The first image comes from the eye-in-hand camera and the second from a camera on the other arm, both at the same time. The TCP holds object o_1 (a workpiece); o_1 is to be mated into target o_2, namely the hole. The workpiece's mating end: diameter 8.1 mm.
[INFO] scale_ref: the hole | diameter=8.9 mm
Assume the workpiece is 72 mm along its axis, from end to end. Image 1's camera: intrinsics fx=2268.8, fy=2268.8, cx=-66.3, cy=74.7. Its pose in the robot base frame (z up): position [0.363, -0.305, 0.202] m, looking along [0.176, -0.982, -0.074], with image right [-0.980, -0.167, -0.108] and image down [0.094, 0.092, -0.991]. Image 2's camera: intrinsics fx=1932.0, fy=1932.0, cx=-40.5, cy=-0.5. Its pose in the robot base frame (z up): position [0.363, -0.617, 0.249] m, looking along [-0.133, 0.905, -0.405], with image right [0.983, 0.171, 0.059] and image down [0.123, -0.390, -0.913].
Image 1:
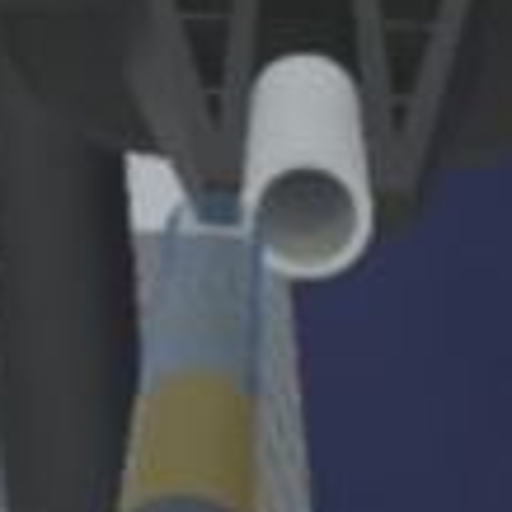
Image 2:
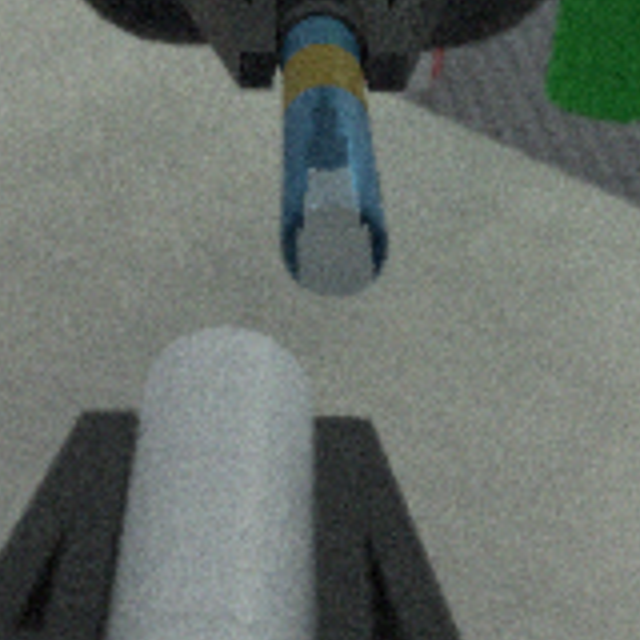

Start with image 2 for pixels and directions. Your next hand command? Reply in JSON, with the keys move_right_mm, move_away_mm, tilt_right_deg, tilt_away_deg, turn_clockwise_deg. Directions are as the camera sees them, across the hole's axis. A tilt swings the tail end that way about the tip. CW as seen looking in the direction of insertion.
{"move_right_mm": -7.4, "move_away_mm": 3.1, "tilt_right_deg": 0, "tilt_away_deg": -5, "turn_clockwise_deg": 0}
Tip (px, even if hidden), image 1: (214,235)
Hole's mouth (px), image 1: (305,215)
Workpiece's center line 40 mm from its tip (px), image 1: (193,457)
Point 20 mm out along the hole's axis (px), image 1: (307,280)
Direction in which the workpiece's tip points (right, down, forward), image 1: [0.15, -0.29, 0.95]
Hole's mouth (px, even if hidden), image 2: (227,402)
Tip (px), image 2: (334,251)
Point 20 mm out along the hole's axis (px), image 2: (236,277)
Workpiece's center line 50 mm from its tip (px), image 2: (322,89)
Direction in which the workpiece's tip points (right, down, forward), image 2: [-0.16, 0.20, -0.97]
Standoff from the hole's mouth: 18.5 mm
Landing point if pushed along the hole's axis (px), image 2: (340,365)
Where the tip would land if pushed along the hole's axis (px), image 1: (221,179)
